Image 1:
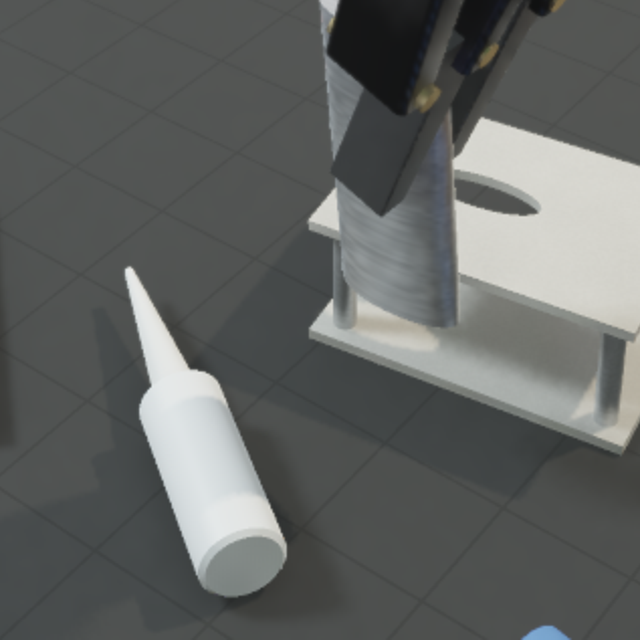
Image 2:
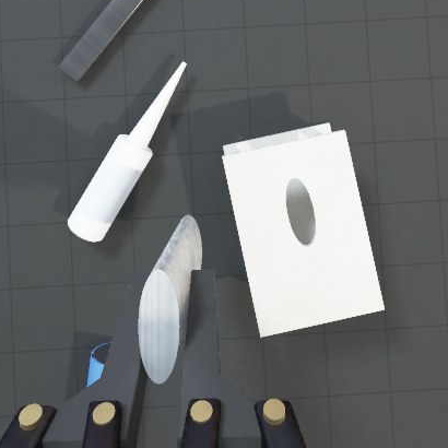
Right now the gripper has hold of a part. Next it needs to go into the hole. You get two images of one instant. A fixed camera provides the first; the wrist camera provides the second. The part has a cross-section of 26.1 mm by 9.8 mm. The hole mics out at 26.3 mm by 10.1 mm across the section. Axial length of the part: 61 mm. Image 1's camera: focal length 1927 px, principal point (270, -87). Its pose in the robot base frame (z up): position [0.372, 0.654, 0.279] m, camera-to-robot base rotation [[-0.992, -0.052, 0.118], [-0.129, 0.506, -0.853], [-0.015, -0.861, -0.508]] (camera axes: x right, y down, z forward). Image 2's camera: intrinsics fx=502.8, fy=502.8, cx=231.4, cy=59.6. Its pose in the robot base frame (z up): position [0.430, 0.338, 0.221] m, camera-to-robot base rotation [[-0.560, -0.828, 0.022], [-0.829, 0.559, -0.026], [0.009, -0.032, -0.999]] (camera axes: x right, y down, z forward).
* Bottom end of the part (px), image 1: (400, 295)
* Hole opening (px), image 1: (480, 191)
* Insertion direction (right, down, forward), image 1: [0.02, 0.86, 0.51]
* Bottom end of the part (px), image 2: (188, 251)
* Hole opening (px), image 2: (300, 212)
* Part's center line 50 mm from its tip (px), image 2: (166, 307)
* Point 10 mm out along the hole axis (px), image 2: (305, 220)
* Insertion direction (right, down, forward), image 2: [-0.01, 0.03, 1.00]
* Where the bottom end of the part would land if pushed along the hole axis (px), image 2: (189, 245)
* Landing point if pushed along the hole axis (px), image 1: (400, 325)
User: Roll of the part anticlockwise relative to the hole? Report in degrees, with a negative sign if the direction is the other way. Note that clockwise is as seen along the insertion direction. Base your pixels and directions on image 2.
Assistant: -11.3
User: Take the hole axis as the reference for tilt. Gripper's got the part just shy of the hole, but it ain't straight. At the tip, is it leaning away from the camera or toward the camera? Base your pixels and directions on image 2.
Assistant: Away
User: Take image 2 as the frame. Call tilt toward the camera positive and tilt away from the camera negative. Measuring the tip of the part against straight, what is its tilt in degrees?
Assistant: -3.6°
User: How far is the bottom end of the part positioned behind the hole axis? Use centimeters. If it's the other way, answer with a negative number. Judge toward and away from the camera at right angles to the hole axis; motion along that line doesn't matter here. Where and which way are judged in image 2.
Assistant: 0.69
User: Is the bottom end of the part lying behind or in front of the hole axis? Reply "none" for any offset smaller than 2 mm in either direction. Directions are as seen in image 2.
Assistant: Behind
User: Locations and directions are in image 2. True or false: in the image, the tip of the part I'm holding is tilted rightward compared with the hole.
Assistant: True
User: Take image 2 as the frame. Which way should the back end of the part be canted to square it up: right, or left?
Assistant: It should be canted right.
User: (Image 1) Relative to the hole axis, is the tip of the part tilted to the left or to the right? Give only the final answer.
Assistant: Right
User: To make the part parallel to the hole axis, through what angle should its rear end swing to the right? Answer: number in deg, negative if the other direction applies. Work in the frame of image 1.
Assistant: 4.0
